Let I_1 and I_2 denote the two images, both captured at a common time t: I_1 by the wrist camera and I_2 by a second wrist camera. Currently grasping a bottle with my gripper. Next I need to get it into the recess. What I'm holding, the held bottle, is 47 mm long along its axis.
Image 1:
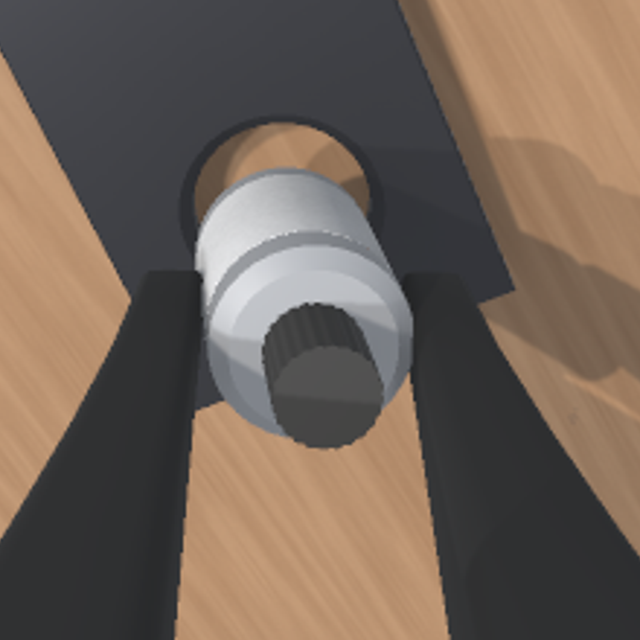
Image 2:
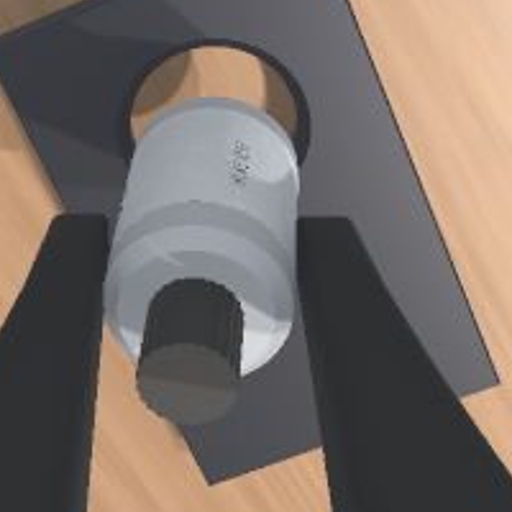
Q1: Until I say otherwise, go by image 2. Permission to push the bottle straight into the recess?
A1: Not yet. Swing the bottle's back end 6° right and 6° to the near side, pivoting on its leading end. Then guide it straight in.

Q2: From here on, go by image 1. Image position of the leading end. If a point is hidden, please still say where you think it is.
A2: (282,247)

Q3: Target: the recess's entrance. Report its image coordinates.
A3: (281,212)

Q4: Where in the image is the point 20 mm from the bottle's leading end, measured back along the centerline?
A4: (298,301)

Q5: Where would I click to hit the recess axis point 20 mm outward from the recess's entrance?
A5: (282,276)

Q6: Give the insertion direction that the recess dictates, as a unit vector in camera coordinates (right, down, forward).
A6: [0.01, -0.40, 0.92]

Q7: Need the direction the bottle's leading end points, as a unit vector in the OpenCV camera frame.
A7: [-0.08, -0.30, 0.95]

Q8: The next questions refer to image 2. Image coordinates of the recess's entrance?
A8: (213,130)

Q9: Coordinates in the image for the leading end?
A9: (215,162)

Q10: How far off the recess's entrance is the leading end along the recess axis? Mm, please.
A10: 11.2 mm

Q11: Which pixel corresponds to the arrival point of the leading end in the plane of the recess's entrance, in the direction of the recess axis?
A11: (213,130)

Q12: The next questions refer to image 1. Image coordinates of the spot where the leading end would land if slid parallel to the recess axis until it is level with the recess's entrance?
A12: (281,212)

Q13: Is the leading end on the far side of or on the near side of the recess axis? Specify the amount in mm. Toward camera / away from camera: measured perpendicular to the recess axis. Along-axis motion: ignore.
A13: 0.0 mm
